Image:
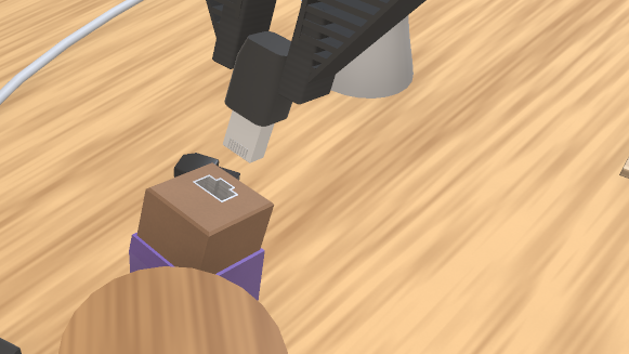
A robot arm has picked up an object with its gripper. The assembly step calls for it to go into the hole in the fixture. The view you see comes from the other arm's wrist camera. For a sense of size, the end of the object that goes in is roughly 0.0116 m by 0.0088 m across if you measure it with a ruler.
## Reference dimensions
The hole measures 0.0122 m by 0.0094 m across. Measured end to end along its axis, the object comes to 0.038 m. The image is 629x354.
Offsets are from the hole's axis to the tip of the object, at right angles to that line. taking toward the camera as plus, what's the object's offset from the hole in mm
+4 mm
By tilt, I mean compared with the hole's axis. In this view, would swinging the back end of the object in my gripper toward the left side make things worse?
No
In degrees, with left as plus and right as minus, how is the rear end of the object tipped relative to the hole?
-2°
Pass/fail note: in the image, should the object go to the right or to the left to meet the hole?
To the left
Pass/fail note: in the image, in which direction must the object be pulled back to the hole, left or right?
Left
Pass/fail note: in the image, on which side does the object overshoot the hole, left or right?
Right
